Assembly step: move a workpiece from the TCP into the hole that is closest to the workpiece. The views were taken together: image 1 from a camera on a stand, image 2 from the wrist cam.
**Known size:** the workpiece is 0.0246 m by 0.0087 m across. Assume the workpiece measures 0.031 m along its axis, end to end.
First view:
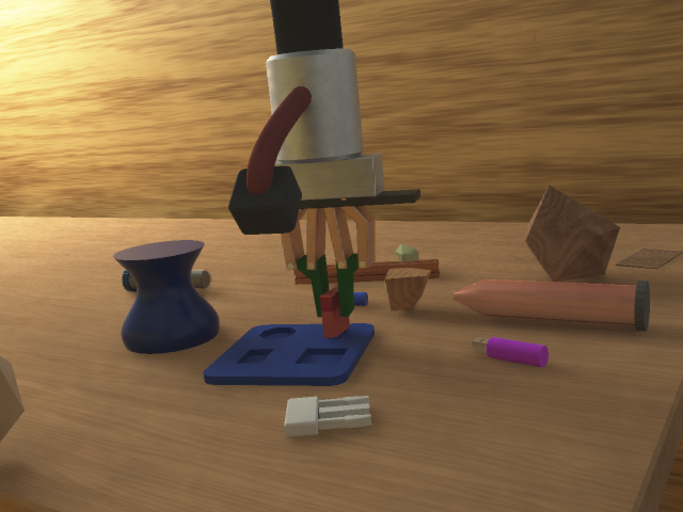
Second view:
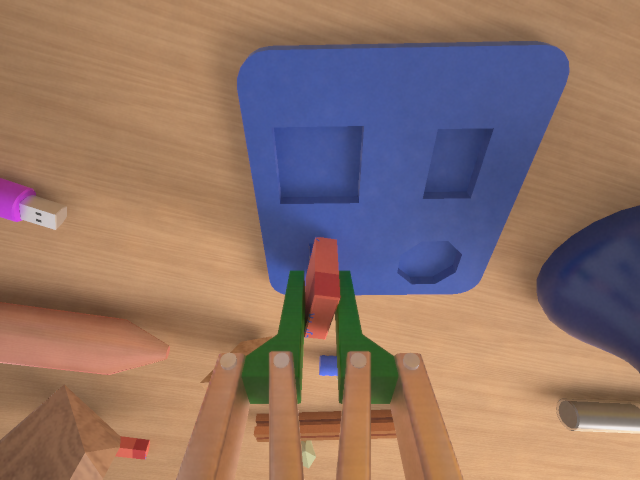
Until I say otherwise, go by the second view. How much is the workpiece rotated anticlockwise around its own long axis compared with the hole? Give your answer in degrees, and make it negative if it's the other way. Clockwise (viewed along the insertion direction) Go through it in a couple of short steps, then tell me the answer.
Across its leading end, its midline runs from (311, 257) to (329, 260)
Matched to the hole, that would run from (311, 259) to (329, 258)
So it's rolled about 12° clockwise
Answer: -12

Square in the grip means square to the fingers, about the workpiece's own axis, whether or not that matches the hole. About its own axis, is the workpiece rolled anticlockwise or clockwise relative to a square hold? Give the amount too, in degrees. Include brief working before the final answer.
Across its leading end, its midline runs from (311, 257) to (329, 260)
Square in the fingers, that would run from (311, 258) to (329, 258)
So it's rolled about 11° clockwise
Answer: 11° clockwise

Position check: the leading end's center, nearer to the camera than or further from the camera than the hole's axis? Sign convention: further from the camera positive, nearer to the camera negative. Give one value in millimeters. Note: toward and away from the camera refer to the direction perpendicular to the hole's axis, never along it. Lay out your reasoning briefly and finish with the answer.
The second view: leading end at (320, 258), hole at (320, 265)
The first view: leading end at (337, 332), hole at (339, 332)
Let g be the gap along the axis, d the offset away from the second view's camera, and s the offset to the right in the second view
s ≈ -0.1 mm
In the second view it looks -2.7 mm out along the axis: 0.71 g + 0.71 d = -2.7
In the first view it looks -0.2 mm out along the axis: 0.95 g + 0.3 d + 0.09 s = -0.2
Solving: g = 1.5 mm, d = -5.3 mm
Answer: -5.3
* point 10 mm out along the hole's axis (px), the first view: (337, 319)
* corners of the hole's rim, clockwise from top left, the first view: (337, 326), (349, 326), (341, 338), (328, 338)
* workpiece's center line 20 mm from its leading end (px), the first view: (334, 306)
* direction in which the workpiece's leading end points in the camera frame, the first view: [0.09, 0.97, 0.21]
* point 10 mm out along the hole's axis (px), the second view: (320, 282)
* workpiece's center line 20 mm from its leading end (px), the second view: (320, 295)
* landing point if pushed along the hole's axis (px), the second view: (320, 256)
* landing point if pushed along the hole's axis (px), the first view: (337, 334)

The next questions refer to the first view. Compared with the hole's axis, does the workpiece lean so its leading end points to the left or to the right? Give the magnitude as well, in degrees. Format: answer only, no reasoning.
0°
